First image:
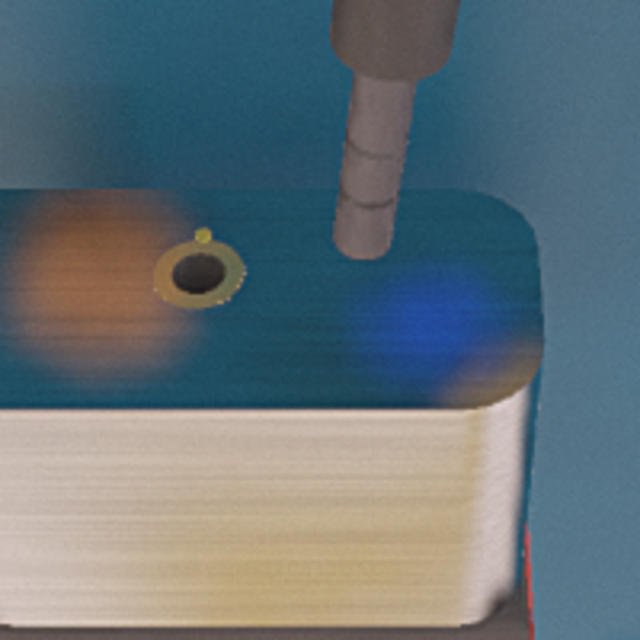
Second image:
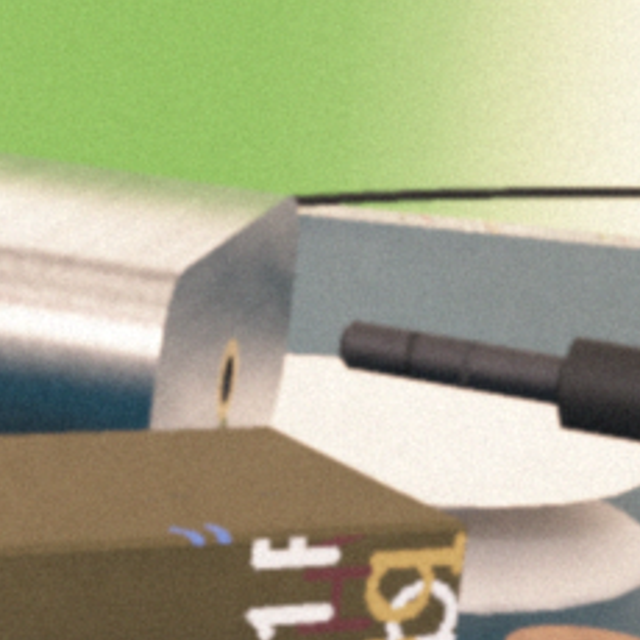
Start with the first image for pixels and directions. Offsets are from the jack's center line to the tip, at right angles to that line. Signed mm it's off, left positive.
-19 mm
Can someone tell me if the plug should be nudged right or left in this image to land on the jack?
It should be nudged left.
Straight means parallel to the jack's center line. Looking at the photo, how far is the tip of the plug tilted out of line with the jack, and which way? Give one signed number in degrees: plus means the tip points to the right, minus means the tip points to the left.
-7°
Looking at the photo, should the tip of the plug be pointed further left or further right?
It should be pointed further right.
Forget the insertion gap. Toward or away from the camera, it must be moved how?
Away from the camera
